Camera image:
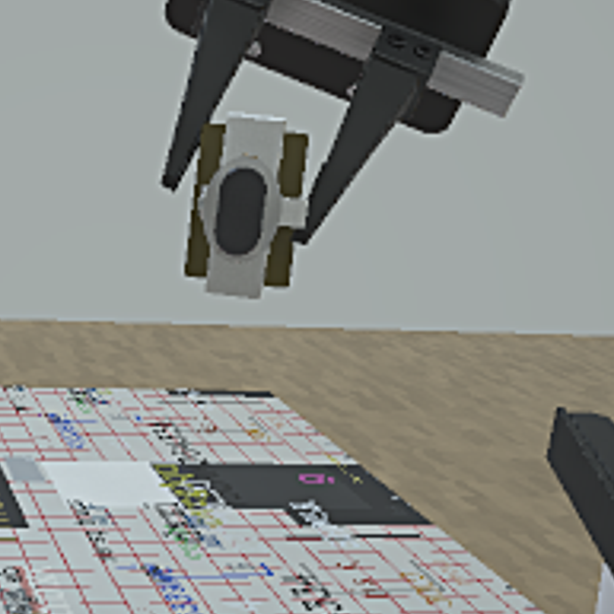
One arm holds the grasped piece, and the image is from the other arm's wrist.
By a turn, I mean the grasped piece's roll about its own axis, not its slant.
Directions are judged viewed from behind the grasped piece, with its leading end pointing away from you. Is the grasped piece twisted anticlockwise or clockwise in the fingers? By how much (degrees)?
clockwise, 16°
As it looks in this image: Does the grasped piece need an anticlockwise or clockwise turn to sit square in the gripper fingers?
clockwise
